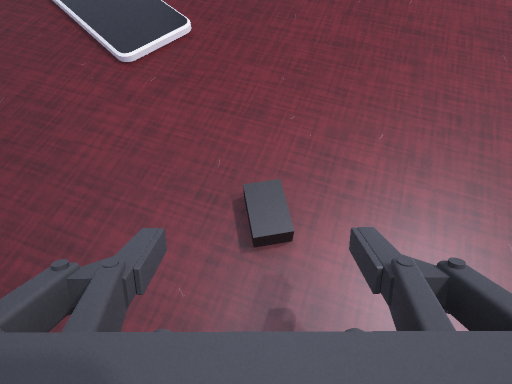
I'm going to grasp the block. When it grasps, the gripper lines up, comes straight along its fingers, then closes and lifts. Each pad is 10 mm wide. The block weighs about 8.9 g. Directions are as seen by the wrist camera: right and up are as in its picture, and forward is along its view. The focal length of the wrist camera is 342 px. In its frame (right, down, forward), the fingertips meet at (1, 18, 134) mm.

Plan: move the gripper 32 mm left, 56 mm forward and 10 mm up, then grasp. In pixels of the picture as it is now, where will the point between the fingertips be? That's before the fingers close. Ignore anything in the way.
(200, 208)

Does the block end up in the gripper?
No
